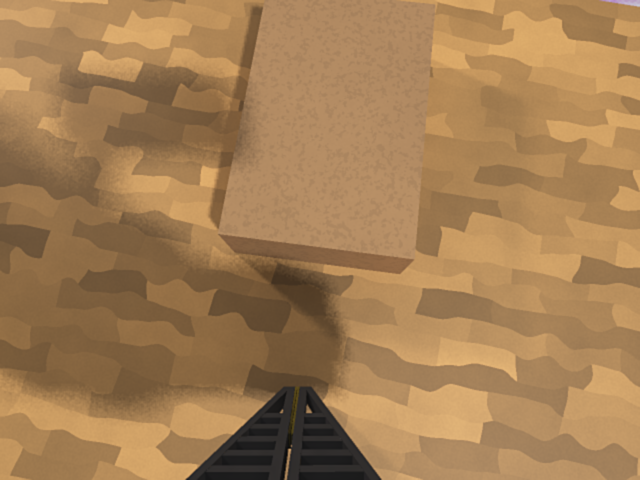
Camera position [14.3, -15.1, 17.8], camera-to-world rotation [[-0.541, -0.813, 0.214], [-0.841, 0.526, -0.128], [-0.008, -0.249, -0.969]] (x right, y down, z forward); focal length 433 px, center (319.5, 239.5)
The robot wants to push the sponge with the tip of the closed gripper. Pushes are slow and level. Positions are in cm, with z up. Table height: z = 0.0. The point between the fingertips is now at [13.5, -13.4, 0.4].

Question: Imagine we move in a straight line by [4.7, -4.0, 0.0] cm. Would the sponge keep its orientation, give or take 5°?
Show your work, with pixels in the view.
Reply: The push goes from [297, 393] to [319, 236].
In the view, it goes mostly up.
The center of mass is at [333, 130]. Projected to the push's height, it's at [333, 142].
The push's line passes through the center of mass.
Pushing up, through the center of mass, slides it with almost no turn.
Answer: Yes.

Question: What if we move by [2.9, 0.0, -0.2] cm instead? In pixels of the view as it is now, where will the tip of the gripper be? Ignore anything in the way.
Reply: [259, 328]

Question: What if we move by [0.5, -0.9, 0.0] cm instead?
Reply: [310, 366]

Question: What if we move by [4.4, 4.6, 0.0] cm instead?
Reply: [137, 360]

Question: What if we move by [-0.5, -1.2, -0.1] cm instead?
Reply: [331, 386]

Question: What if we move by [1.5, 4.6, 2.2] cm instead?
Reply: [150, 437]
